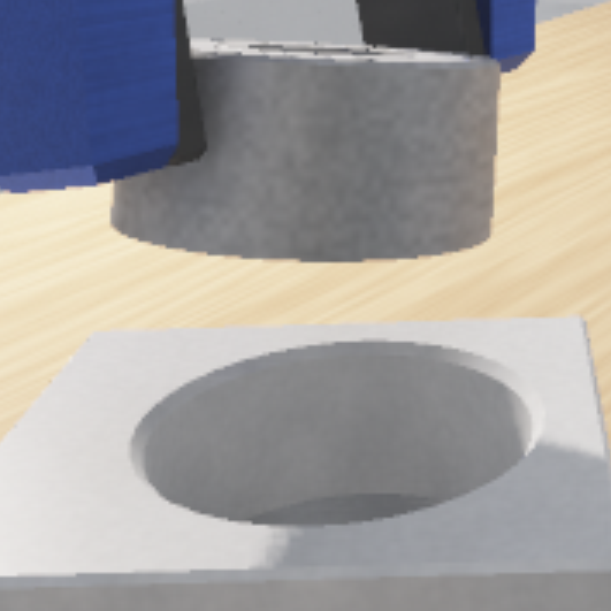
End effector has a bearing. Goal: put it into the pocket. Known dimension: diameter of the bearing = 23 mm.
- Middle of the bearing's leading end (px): (304,223)
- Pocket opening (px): (341,418)
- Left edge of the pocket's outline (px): (143,437)
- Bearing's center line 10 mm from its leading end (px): (315,58)
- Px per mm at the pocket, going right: 16.7
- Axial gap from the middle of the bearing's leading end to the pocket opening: 1.17 cm
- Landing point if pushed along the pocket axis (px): (311,411)
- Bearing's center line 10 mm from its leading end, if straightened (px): (298,60)
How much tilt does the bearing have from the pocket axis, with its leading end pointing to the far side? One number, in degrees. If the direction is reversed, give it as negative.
-6
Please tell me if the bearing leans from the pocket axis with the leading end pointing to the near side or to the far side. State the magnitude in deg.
6° to the near side
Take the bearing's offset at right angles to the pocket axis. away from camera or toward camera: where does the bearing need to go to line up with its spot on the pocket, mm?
toward camera, 1.4 mm
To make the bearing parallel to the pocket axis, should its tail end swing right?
No
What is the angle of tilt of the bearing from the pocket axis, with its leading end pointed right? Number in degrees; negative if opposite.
-6
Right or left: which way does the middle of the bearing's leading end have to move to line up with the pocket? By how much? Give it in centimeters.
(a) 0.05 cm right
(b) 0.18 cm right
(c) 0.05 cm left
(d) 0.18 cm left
b
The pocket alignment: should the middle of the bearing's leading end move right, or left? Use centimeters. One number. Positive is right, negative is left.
0.18
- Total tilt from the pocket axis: 8°
